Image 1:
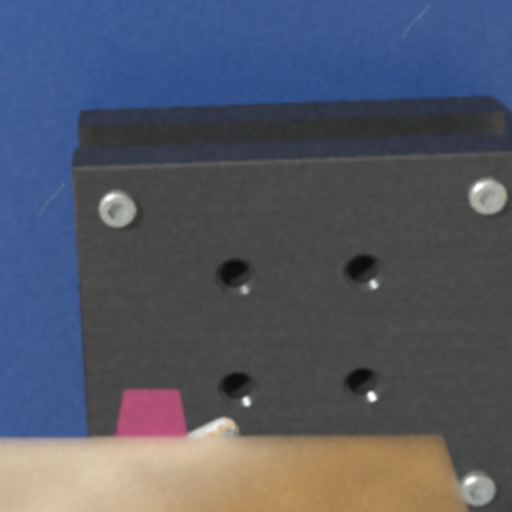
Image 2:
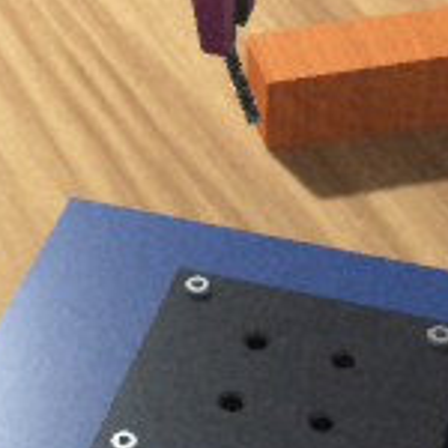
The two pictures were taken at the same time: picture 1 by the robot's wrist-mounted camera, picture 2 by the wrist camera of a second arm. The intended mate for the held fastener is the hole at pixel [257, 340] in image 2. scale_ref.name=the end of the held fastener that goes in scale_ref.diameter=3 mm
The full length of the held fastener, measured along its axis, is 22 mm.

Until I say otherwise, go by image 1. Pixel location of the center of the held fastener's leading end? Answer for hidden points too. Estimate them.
(226, 433)
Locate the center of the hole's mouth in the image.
(236, 276)
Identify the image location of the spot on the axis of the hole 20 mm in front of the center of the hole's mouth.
(246, 362)
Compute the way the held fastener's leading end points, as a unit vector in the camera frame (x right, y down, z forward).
[0.47, 0.07, 0.88]
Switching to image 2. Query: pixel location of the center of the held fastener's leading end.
(255, 122)
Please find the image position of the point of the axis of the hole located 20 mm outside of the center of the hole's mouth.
(259, 257)
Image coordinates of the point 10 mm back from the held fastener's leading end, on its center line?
(234, 67)
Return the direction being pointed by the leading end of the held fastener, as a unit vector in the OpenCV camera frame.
[0.36, 0.91, 0.19]
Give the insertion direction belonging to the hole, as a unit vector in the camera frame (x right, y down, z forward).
[0.04, 0.75, 0.66]
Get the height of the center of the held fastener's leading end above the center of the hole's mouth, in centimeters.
4.36
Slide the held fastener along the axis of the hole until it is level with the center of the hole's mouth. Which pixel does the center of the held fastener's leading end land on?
(250, 312)
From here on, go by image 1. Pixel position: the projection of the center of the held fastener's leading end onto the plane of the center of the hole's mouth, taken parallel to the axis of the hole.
(208, 227)
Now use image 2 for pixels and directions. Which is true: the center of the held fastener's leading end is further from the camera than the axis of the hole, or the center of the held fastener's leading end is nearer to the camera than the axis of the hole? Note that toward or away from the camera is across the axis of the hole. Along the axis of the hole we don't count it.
Further
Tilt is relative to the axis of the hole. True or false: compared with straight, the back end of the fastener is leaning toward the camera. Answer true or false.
false
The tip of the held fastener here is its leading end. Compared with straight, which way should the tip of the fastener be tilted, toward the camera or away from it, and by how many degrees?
Away from the camera, 28°
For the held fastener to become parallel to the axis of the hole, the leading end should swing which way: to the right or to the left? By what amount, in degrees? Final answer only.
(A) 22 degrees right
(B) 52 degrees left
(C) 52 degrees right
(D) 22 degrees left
D
